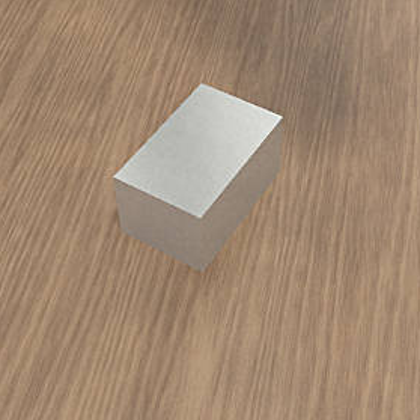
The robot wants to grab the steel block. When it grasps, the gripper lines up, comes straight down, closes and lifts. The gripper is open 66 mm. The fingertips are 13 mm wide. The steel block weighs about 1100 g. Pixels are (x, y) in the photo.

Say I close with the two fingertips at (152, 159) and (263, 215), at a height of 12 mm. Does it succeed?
Yes.
